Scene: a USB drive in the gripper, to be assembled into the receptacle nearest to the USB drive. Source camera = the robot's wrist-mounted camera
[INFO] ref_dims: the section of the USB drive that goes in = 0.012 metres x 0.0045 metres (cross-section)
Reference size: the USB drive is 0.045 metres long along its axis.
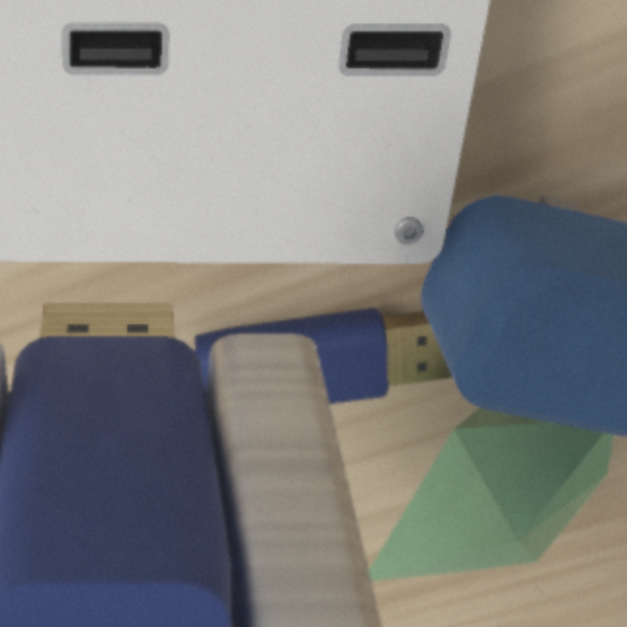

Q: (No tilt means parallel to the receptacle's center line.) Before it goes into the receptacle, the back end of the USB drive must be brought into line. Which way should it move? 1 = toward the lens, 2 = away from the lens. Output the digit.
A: 2
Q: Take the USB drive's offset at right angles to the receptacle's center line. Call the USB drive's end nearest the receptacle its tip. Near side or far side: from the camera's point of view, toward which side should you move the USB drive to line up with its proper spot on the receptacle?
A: Near side
